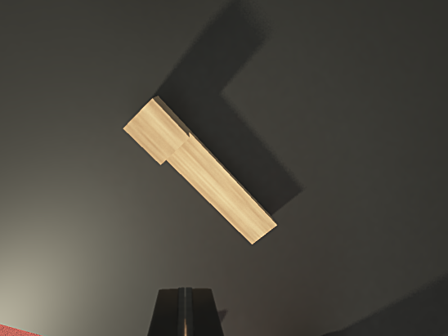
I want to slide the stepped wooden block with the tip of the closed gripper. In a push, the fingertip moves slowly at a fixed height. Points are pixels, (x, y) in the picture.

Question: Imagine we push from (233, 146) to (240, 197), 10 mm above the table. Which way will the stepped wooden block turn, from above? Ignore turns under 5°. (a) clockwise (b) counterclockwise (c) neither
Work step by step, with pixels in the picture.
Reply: In the picture, it goes mostly down.
The center of mass is at (197, 165).
The push's line passes right of the center of mass.
Pushing down, right of the center of mass, turns it clockwise.
Answer: a
